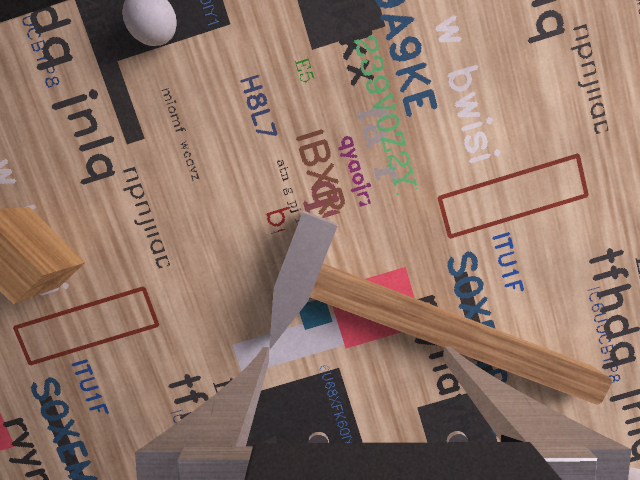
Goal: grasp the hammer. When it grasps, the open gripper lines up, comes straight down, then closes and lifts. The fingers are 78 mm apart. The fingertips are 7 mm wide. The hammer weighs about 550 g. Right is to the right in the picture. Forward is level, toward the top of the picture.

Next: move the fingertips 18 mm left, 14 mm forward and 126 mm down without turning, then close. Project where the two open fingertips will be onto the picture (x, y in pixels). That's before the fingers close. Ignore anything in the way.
[265, 268] and [367, 267]

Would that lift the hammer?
Yes.

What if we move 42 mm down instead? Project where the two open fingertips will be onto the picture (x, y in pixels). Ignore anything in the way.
[278, 322] and [419, 322]

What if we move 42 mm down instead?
[279, 322] and [420, 322]

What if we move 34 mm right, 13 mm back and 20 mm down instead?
[342, 361] and [498, 360]
